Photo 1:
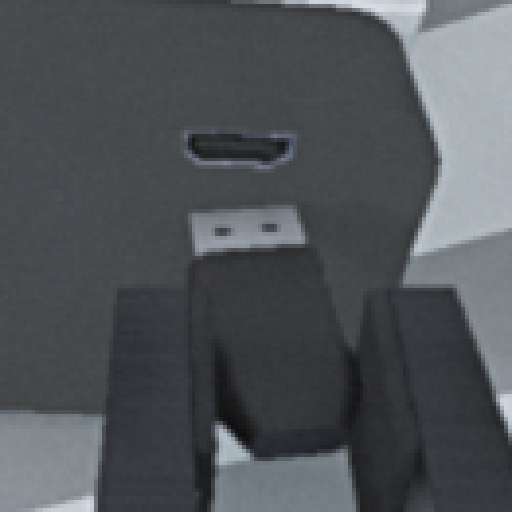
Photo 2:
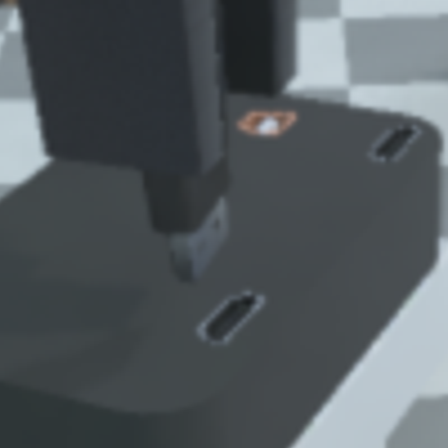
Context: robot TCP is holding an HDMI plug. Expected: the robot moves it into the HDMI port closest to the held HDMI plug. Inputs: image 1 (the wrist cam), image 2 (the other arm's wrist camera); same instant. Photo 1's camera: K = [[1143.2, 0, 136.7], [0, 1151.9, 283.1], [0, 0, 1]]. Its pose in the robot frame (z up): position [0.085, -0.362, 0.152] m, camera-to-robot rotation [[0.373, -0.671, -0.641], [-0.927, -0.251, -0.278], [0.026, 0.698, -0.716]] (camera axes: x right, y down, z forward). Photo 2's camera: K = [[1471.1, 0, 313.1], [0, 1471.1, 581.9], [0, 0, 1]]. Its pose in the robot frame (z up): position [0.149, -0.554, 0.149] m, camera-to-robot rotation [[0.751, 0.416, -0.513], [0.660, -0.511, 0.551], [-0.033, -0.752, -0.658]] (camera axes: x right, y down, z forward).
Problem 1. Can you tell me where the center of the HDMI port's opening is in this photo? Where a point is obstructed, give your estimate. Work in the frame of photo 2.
[229, 317]

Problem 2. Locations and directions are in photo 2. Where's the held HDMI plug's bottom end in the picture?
[198, 257]

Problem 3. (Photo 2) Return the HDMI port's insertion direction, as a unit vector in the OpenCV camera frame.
[0.03, 0.75, 0.66]

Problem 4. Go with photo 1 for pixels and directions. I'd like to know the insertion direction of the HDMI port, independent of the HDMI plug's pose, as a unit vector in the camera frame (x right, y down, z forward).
[-0.03, -0.70, 0.72]

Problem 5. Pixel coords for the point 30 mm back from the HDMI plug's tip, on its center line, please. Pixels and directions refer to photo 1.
[286, 396]

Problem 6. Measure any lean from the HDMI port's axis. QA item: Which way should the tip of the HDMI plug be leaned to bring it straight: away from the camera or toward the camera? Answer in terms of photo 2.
The tip should be leaned 5° toward the camera.

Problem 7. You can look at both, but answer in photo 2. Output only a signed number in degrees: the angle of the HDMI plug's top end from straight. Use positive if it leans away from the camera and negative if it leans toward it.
-5

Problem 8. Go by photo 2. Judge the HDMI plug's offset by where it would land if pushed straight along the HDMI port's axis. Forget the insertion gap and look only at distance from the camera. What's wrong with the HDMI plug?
Too far from the camera.

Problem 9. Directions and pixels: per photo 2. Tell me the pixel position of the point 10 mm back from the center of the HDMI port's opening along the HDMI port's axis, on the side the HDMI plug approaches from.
[224, 260]

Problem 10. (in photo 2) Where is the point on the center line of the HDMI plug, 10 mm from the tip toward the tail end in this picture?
[190, 200]

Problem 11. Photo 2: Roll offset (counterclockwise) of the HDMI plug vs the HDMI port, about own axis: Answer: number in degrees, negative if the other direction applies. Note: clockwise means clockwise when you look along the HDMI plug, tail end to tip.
6

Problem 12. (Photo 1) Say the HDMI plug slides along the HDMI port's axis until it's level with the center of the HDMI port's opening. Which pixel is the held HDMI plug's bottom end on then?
[233, 174]

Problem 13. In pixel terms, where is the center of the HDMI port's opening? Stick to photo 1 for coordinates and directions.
[237, 148]

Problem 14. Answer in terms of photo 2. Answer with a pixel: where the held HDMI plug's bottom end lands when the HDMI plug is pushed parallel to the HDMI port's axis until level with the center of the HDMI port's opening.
[204, 312]

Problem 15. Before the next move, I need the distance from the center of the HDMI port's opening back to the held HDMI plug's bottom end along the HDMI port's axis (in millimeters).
9.7 mm

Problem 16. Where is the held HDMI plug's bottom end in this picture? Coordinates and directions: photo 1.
[239, 221]

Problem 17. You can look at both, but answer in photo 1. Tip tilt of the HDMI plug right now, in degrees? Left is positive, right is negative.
+5°
